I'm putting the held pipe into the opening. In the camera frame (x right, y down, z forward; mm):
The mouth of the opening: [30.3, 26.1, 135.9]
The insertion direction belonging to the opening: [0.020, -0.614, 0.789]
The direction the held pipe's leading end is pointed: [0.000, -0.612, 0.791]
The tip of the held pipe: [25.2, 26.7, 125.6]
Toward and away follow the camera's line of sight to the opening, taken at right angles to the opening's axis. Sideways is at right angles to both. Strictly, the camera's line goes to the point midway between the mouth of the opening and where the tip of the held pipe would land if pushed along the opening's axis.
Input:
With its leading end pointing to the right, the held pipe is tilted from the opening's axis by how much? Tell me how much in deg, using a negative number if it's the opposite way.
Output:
-1.1

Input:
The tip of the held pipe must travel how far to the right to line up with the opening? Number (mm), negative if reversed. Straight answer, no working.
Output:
3.4

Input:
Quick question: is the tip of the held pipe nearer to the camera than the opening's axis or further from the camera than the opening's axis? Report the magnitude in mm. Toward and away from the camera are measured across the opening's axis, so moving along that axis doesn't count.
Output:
6.8 mm nearer
